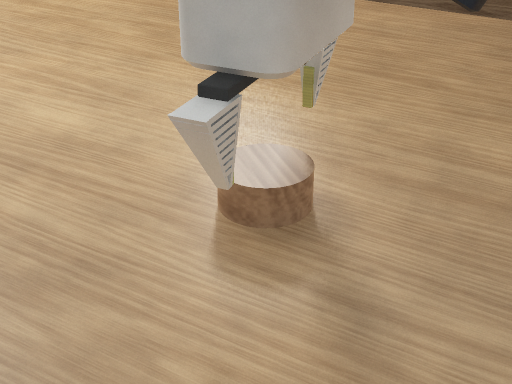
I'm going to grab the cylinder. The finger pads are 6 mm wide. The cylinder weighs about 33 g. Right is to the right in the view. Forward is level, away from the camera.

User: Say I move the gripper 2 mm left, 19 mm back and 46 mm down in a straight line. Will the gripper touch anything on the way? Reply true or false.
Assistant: true
